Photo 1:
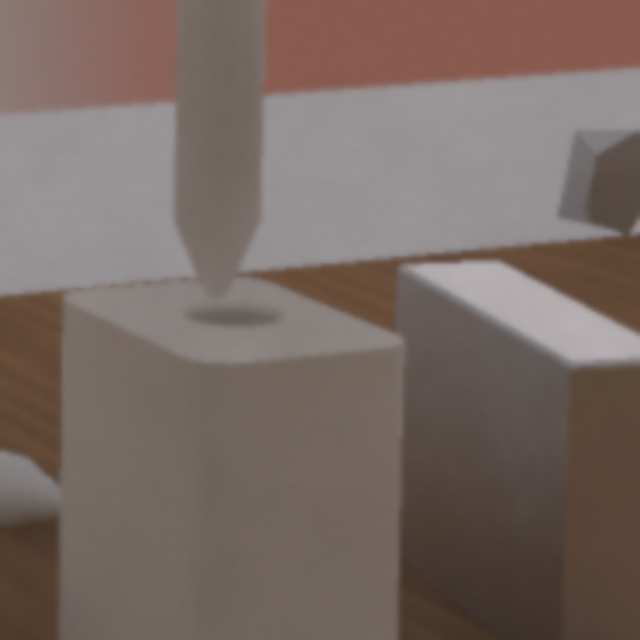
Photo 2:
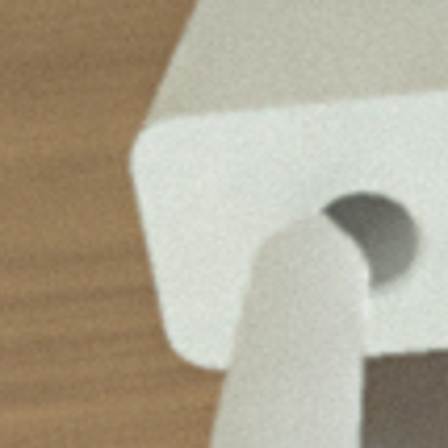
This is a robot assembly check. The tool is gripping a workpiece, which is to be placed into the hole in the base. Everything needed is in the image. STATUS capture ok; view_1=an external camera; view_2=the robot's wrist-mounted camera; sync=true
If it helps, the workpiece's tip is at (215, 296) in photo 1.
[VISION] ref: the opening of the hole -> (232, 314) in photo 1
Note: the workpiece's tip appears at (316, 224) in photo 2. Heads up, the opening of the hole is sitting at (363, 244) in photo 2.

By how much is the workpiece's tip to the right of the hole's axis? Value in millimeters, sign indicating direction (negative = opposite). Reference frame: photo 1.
-2
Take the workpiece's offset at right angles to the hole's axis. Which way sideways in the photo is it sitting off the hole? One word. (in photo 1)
left
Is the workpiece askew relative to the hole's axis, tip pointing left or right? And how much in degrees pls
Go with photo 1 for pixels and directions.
0°
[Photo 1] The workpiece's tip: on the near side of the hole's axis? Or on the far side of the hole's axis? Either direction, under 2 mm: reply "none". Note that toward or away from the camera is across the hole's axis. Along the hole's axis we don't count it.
near side
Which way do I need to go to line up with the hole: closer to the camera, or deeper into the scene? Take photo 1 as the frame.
Deeper into the scene.
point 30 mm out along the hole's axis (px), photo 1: (236, 68)
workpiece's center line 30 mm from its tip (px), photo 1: (220, 47)
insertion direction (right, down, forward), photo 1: [0.00, 0.99, 0.11]
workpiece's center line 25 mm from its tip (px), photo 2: (294, 378)
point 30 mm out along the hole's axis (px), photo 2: (353, 435)
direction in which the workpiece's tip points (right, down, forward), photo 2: [0.00, -0.40, 0.92]
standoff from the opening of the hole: 3 mm
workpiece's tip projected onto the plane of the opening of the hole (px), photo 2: (318, 207)
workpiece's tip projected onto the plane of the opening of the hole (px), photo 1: (214, 324)
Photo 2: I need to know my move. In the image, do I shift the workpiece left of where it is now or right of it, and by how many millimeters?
Right of it, 5 mm
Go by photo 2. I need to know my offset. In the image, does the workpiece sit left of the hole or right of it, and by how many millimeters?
Left of it, 5 mm
